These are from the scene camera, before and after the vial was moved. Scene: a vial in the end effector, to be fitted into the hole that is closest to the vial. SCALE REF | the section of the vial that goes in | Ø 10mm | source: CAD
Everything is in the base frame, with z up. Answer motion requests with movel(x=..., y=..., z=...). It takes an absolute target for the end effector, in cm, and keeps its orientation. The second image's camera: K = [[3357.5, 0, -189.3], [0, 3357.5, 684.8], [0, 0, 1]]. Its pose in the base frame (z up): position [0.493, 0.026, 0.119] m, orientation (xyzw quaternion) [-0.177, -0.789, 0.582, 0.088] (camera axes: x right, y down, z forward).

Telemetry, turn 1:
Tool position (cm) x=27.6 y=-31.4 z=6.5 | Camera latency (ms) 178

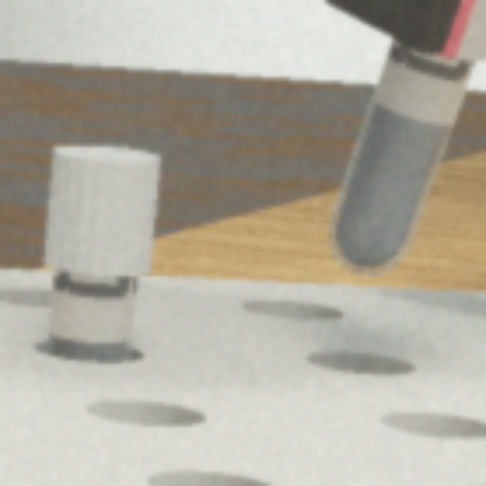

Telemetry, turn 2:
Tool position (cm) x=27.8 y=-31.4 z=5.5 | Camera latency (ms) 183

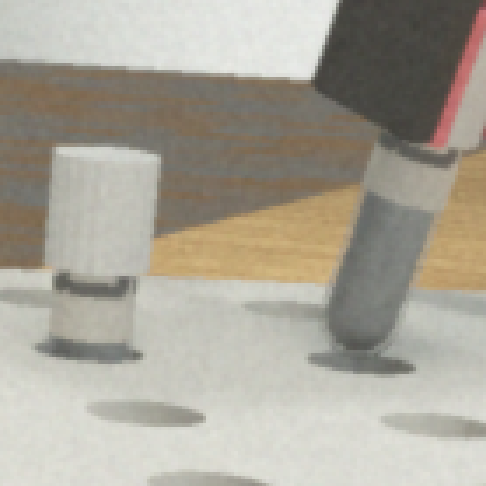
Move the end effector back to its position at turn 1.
movel(x=27.6, y=-31.4, z=6.5)
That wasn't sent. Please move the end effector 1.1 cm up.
movel(x=27.8, y=-31.4, z=6.6)
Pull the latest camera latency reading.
183 ms
